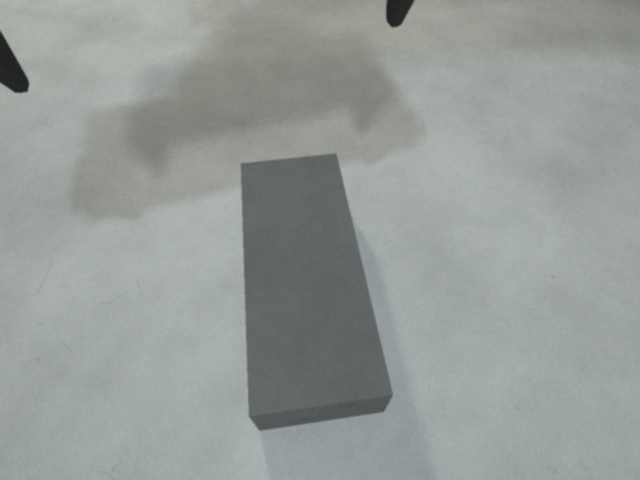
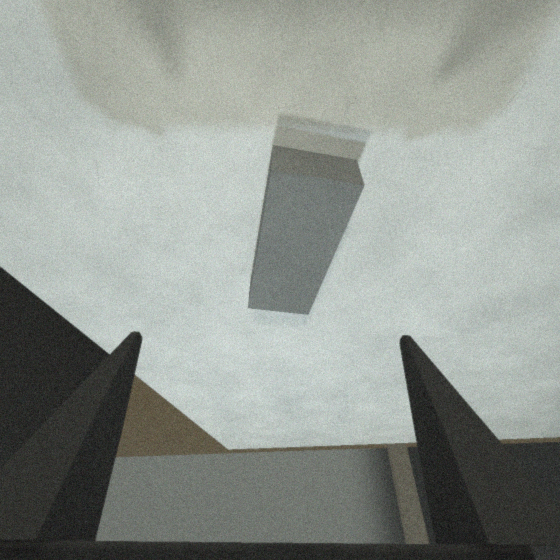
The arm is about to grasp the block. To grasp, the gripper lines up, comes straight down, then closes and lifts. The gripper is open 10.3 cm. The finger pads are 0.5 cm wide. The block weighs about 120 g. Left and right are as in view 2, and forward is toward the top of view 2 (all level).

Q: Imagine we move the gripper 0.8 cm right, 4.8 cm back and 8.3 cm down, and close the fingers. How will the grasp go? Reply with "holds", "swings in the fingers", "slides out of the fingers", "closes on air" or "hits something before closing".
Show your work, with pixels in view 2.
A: Open fingertips: (212, 265) and (362, 268)
Their height above the table: 1.3 cm
Way in: clear.
The fingers overlap it by 1.2 cm from their tips.
Width at the pads: 4.8 cm
Once gripped, the pads press on it about 10° from head-on.
Weight: about 120 g
Center of mass: (293, 245), 2.0 cm horizontally from the middle of where it's gripped
The pads can hold that.
Answer: holds
